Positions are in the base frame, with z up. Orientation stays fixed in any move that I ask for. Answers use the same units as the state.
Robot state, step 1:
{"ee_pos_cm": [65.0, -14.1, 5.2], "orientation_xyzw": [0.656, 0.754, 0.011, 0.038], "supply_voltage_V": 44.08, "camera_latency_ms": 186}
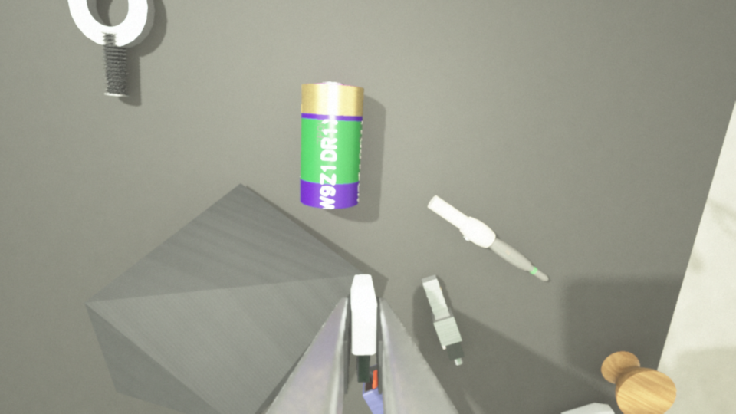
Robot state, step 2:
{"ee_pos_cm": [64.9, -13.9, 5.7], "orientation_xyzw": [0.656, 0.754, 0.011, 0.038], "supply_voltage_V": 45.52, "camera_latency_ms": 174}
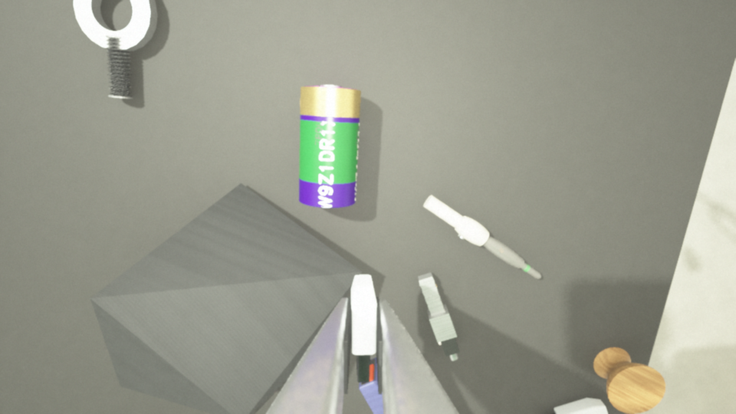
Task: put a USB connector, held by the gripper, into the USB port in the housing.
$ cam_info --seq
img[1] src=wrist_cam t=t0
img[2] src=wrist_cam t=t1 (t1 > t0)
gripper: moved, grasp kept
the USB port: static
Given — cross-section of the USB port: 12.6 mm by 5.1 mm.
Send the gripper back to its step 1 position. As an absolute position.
[65.0, -14.1, 5.2]
